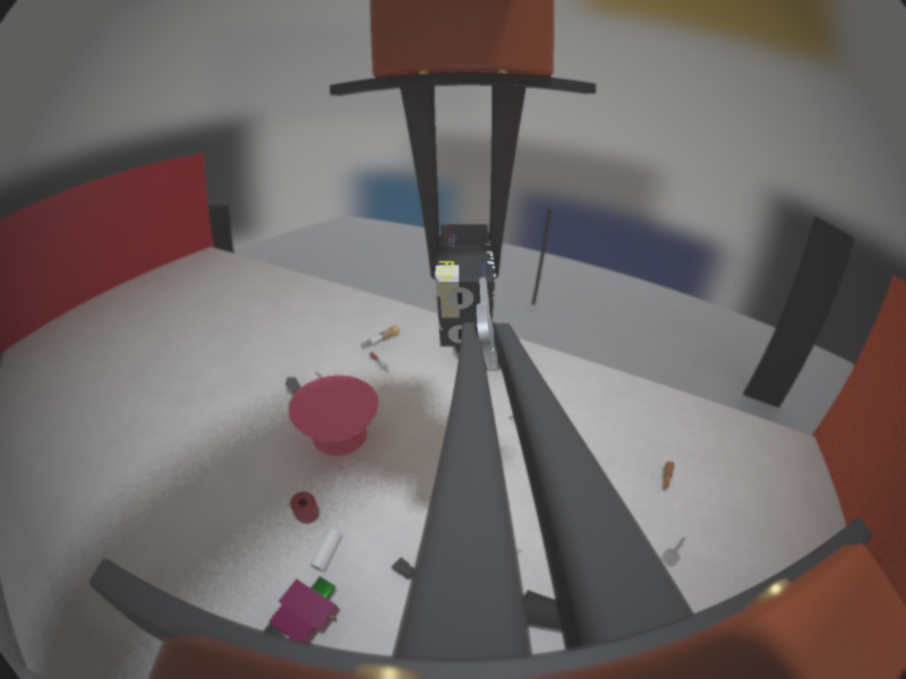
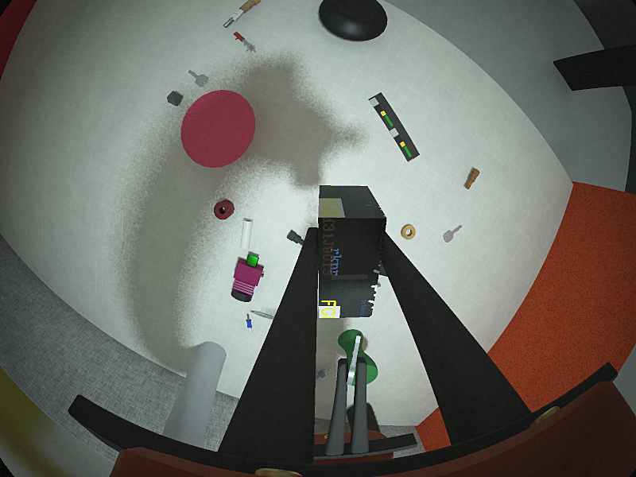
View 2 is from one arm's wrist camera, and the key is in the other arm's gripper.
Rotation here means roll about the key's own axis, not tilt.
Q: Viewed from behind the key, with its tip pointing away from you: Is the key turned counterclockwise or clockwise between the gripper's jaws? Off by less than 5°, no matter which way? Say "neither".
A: Counterclockwise
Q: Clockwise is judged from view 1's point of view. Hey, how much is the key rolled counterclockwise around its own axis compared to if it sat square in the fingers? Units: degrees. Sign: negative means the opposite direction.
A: 15
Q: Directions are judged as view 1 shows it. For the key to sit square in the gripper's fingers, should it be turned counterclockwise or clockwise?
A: Clockwise
